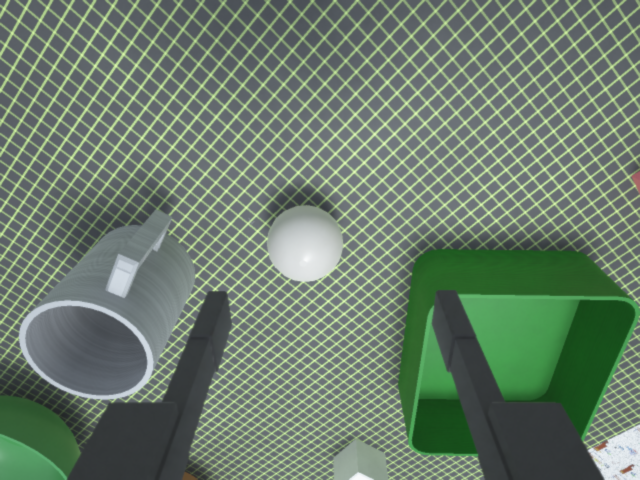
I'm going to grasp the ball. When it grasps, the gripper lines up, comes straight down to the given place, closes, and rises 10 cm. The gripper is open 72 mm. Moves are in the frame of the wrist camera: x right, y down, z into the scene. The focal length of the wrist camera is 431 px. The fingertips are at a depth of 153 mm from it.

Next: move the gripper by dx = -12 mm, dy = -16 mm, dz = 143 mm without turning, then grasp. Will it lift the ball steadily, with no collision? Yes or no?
Yes

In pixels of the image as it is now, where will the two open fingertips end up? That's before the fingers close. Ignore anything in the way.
(256, 252) and (361, 251)

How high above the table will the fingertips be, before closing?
31 mm

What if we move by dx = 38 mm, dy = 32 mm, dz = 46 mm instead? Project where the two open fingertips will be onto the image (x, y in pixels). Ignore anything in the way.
(333, 362) and (490, 362)

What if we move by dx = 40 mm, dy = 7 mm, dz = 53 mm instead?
(337, 304) and (489, 304)

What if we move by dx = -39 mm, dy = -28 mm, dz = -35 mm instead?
(63, 228) and (325, 226)

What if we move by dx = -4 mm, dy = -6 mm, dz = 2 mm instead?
(220, 290) and (421, 289)

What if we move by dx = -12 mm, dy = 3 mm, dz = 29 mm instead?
(215, 304) and (385, 304)

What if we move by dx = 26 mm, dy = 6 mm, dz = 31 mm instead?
(304, 311) and (474, 310)

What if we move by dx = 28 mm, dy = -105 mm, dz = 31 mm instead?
(311, 50) and (480, 47)

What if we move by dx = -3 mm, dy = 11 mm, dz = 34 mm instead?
(240, 320) and (406, 320)
